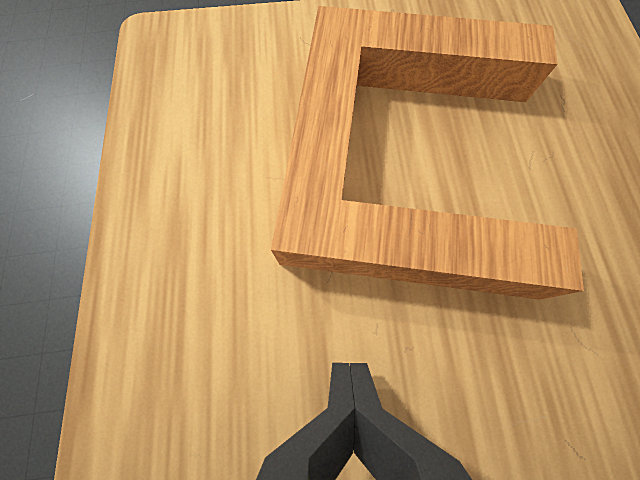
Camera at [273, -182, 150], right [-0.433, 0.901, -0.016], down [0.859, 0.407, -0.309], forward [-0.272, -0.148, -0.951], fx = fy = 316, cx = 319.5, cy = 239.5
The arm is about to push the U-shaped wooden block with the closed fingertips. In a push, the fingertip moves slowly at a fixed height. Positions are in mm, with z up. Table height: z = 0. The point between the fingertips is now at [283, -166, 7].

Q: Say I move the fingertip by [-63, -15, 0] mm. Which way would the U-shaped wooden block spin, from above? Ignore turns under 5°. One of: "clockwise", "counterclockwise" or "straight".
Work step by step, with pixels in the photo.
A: The push goes from [349, 382] to [373, 237].
In the photo, it goes mostly up.
The center of mass is at [395, 138]. Projected to the push's height, it's at [392, 146].
The push's line passes through the center of mass.
Pushing up, through the center of mass, slides it with almost no turn.
Answer: straight
